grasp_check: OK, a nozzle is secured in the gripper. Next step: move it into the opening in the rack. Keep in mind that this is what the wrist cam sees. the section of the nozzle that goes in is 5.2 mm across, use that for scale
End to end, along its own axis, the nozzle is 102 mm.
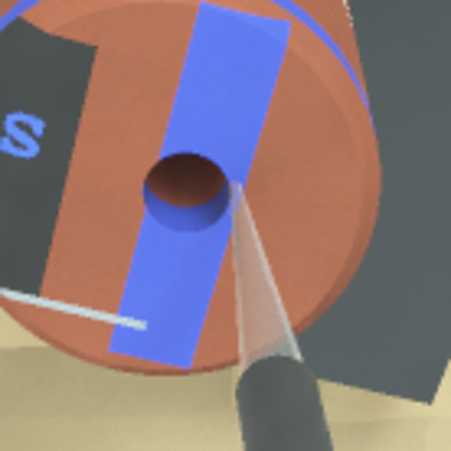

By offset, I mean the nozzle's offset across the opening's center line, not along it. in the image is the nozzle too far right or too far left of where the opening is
too far right
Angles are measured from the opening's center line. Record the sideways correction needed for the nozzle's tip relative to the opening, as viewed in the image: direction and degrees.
Right, 2°
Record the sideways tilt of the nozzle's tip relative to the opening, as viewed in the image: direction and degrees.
Left, 2°
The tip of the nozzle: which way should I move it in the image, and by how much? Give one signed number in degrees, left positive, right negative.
-2°
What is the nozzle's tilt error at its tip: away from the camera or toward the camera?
The tip is off by 7° away from the camera.
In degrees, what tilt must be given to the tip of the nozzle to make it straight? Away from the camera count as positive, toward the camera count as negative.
-7°
